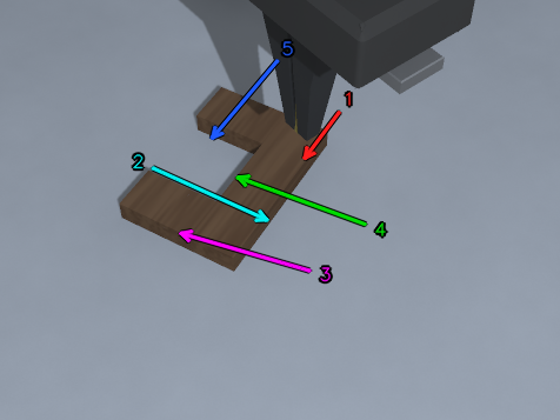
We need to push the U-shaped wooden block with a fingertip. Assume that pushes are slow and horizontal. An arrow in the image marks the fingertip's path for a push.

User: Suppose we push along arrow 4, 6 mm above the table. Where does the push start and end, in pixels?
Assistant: From (364, 224) to (238, 177)

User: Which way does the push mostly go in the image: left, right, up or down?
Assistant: left

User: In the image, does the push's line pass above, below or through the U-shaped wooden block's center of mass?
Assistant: Through it

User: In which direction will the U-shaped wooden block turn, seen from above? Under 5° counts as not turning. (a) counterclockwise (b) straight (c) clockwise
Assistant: b
